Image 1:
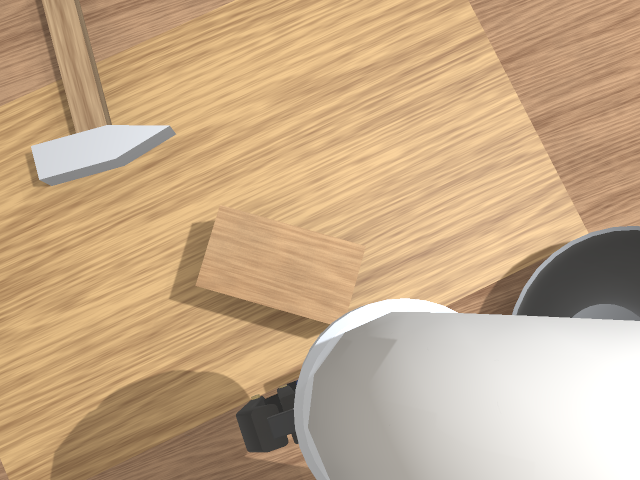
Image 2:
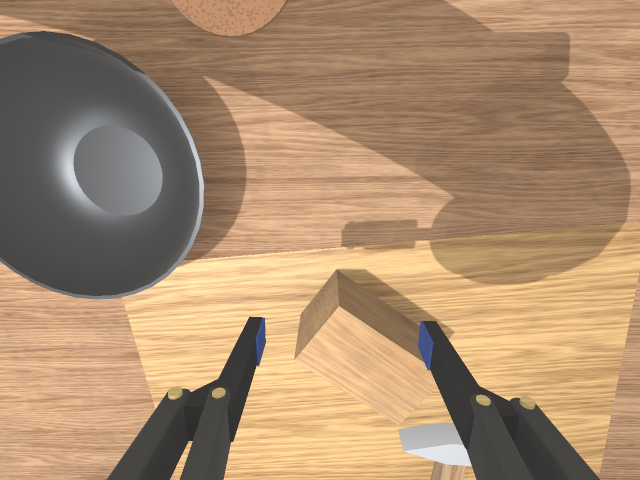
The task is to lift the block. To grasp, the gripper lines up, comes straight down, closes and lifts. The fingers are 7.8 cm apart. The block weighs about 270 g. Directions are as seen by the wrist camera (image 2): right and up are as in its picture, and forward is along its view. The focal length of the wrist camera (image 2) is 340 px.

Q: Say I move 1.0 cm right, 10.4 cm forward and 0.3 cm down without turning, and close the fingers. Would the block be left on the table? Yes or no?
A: Yes

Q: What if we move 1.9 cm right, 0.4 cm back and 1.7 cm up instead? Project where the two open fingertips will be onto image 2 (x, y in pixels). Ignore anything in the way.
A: (301, 299) and (458, 302)

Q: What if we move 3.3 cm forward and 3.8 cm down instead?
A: (274, 377) and (403, 380)

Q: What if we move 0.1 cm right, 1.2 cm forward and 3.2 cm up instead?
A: (270, 266) and (414, 269)
